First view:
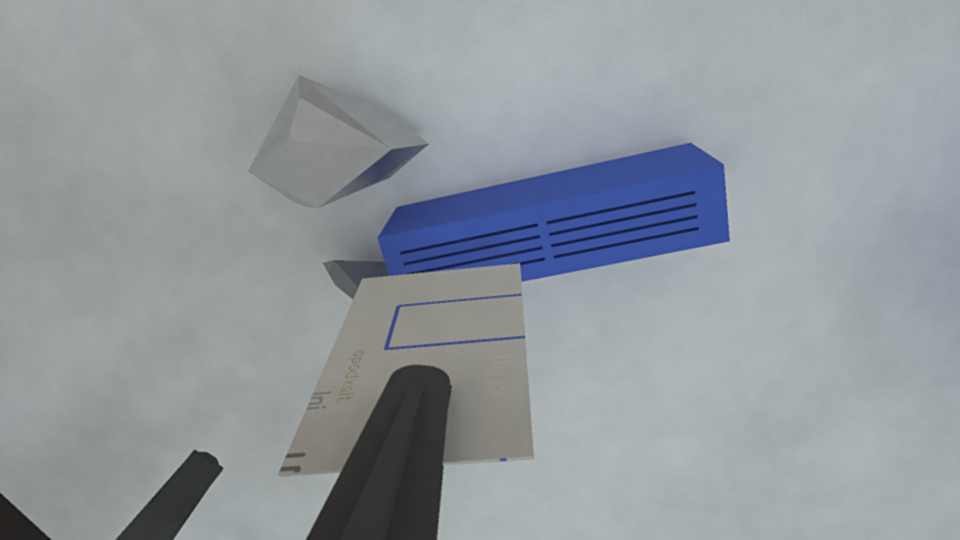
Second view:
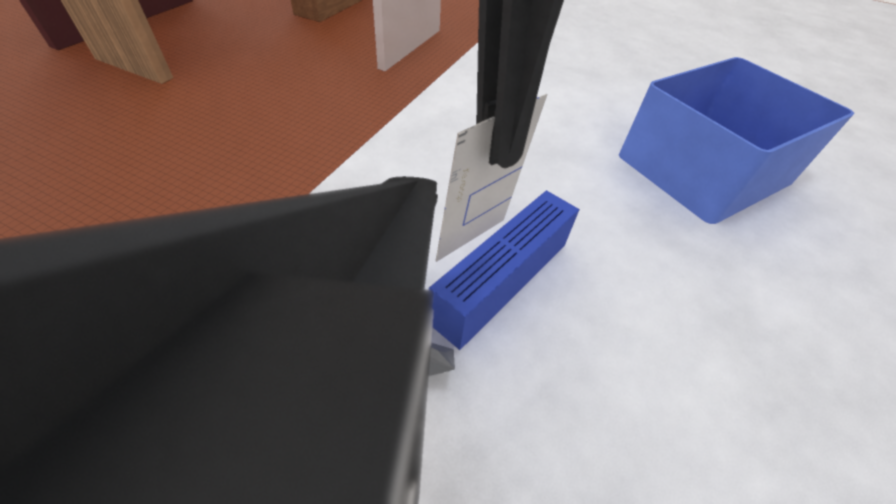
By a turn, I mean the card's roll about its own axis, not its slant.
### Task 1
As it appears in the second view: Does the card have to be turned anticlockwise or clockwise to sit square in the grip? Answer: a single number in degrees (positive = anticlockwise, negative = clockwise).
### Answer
-11
